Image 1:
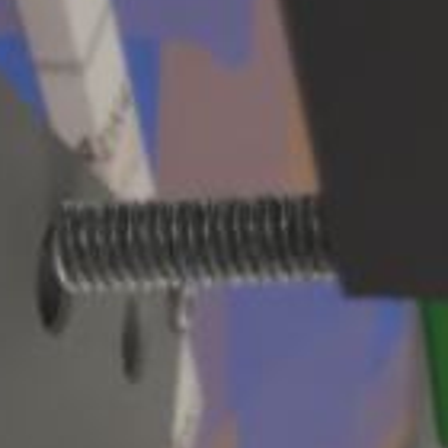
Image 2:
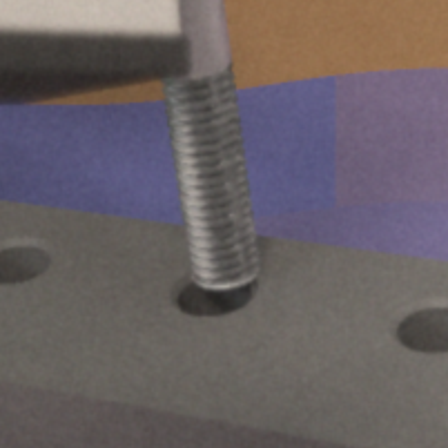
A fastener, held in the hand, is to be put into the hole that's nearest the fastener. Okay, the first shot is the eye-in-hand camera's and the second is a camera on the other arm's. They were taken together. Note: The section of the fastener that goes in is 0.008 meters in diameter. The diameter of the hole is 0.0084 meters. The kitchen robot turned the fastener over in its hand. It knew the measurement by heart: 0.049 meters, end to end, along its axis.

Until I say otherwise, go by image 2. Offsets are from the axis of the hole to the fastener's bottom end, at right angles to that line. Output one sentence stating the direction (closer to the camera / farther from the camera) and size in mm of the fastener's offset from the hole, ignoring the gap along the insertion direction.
The fastener is 2.4 mm farther from the camera.

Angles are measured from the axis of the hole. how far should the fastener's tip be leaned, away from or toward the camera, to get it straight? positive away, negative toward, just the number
+4°

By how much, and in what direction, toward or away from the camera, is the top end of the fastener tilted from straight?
4° away from the camera

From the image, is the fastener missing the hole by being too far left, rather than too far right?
No
